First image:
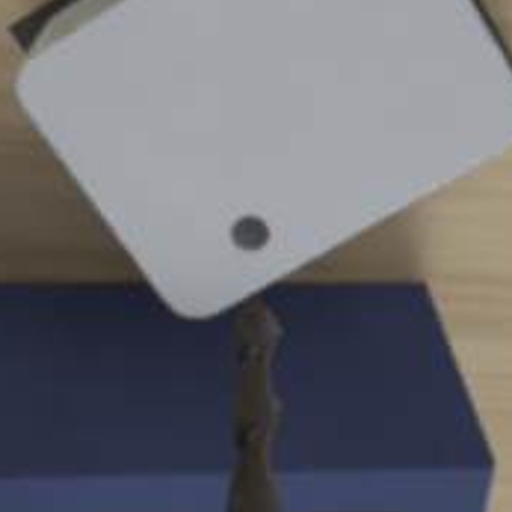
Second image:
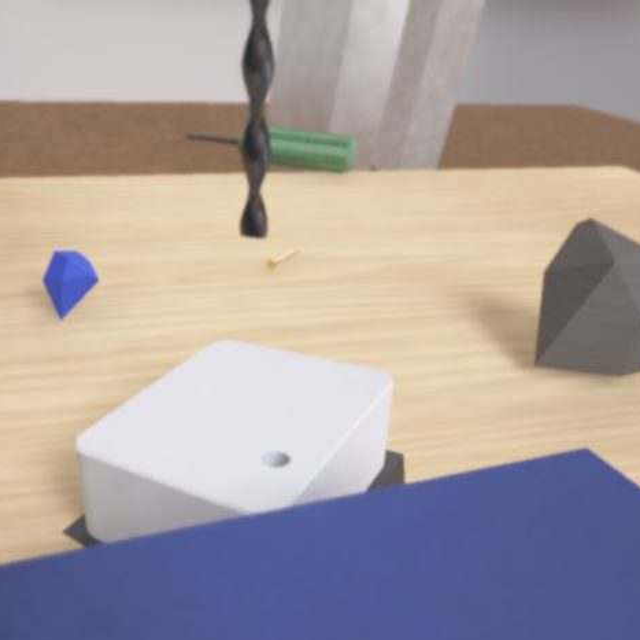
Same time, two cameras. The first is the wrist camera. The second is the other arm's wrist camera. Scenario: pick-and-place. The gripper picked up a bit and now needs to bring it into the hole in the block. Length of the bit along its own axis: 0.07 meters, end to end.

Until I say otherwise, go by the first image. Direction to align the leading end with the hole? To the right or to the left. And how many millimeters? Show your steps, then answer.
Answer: Leading end at [258, 312], hole at [249, 234]
Gap along the axis ≈ 41.0 mm
Pushed straight in, it lands at [255, 171]
Its miss has a component of 6.6 px to the right
Scale that way ≈ 6.66 px/mm
Offset = 6.6 / 6.66 = 1.0 mm
Answer: left, 1.0 mm
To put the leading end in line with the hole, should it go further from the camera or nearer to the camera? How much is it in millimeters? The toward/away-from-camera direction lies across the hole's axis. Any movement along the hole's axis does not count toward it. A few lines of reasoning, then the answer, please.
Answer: The first image: leading end at [258, 312], hole at [249, 234]
The second image: leading end at [253, 235], hole at [274, 458]
Let g be the gap along the axis, d the offset away from the first image's camera, and s the offset to the right in the first image
s ≈ 1.0 mm
In the first image it looks 8.7 mm out along the axis: 0.43 g + 0.9 d - 0.01 s = 8.7
In the second image it looks 39.1 mm out along the axis: 0.83 g - 0.47 d + 0.29 s = 39.1
Solving: g = 41.1 mm, d = -10.0 mm
Answer: further, 10.0 mm
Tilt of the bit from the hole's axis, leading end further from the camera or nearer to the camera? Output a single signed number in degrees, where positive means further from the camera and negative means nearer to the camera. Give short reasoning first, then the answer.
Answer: Leading end at [258, 312]
20 mm back along its center line: [256, 434]
If it were straight, that would be at [260, 418]
The difference has a component of 16.4 px further from the camera
At about 8.98 px/mm, that's 16.4 / 8.98 = 1.8 mm
Its rear end leans asin(1.8 / 20) = 5° that way, so its leading end points nearer to the camera
Answer: -5
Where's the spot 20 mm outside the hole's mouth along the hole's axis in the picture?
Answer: [250, 299]
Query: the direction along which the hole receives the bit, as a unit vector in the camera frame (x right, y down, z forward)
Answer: [-0.02, -0.30, 0.95]
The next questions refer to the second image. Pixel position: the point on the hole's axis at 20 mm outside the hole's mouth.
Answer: [276, 365]
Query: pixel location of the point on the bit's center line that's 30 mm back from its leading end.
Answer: [258, 43]
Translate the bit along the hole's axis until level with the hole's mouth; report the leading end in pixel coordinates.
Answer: [253, 433]
